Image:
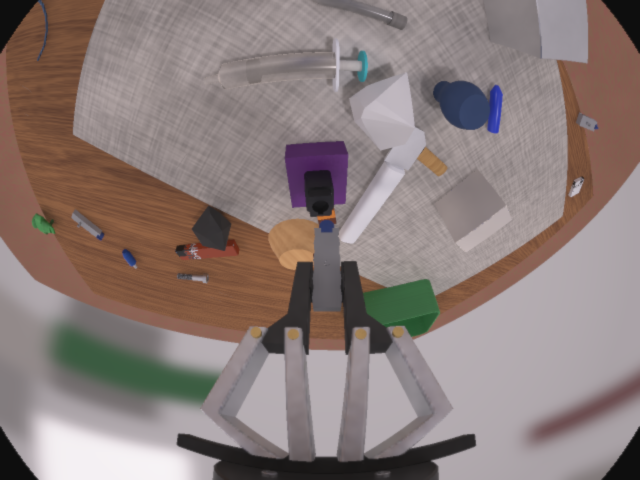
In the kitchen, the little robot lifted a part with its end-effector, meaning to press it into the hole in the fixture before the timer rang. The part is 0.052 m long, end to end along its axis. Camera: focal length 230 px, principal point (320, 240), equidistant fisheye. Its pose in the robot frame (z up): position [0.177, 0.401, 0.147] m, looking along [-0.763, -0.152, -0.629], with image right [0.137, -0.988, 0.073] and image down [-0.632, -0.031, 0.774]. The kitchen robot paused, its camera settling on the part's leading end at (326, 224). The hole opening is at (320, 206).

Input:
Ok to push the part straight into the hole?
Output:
Not yet. Tilt the part's tail end 5° right and 3° toward the camera, pivoting on its tip. Move the part 2.4 mm left and 3.8 mm toward the camera. Then push it straight in.
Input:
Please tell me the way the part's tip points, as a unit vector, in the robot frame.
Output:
[0.08, -0.07, -0.99]
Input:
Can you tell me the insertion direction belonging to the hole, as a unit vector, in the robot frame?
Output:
[0.00, 0.00, -1.00]
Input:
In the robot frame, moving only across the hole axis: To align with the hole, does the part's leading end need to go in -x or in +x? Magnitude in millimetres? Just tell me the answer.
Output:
+x, 3.2 mm
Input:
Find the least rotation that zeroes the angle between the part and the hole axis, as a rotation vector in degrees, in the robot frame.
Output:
[4, 5, 0]
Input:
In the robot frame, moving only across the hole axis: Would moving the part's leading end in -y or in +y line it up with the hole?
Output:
+y
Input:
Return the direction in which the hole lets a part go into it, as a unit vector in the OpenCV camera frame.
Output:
[-0.07, -0.77, 0.63]
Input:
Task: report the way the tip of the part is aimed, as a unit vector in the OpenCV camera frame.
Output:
[0.01, -0.82, 0.58]
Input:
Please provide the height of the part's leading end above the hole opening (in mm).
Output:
11.4 mm
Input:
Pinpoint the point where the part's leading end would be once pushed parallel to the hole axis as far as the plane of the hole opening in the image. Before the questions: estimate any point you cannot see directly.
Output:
(324, 210)
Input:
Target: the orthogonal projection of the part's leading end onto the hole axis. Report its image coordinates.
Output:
(322, 220)
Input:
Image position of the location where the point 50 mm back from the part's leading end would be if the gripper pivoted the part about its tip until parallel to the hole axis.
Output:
(336, 303)
